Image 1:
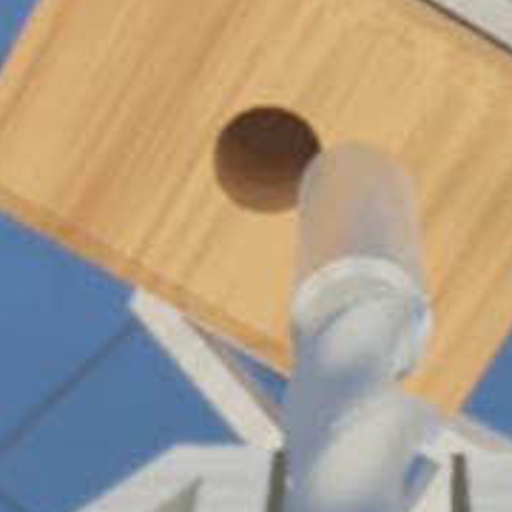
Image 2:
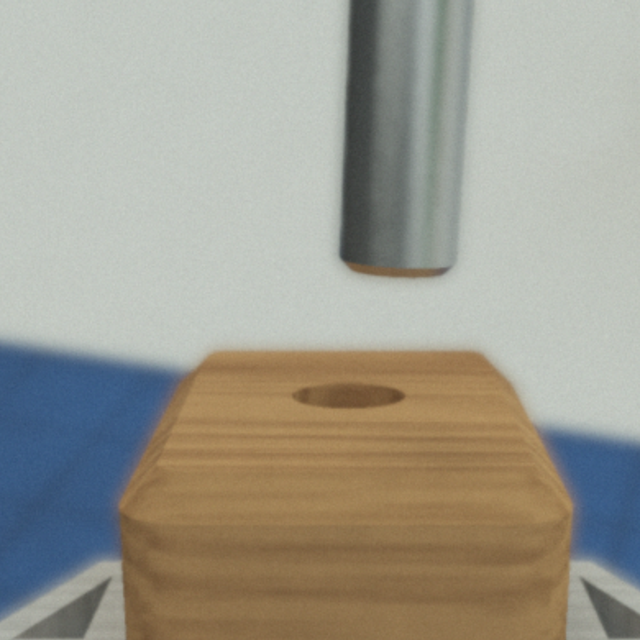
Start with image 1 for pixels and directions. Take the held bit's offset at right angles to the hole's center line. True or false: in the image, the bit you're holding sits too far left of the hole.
False

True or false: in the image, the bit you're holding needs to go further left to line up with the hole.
True

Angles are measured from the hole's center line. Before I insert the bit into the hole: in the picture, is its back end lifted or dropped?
Lifted

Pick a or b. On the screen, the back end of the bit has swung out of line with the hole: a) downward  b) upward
b

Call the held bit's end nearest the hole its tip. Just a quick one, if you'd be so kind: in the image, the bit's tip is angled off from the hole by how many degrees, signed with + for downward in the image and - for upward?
+2°
